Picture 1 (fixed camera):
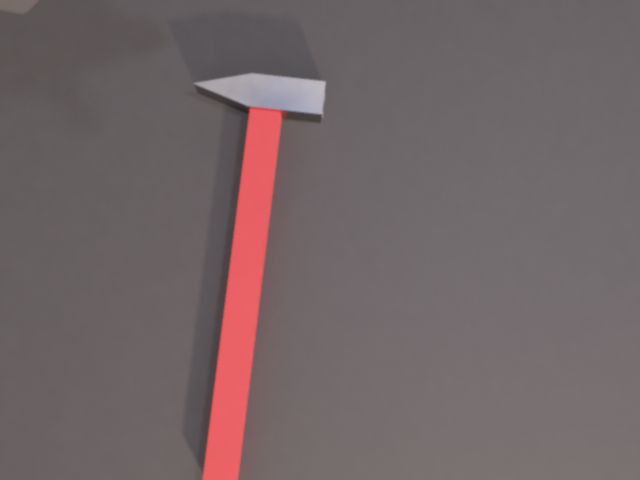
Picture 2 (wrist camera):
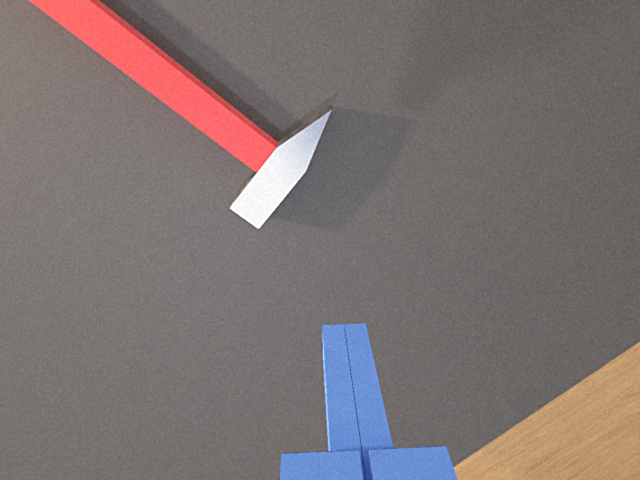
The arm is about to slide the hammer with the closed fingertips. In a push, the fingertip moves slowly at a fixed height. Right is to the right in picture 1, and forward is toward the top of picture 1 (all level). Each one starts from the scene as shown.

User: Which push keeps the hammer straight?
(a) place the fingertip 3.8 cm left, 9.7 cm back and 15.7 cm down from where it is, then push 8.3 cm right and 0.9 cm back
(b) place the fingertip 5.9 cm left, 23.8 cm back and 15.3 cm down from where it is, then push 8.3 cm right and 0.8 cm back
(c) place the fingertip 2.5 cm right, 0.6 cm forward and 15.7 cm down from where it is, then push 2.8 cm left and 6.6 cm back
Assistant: (c)
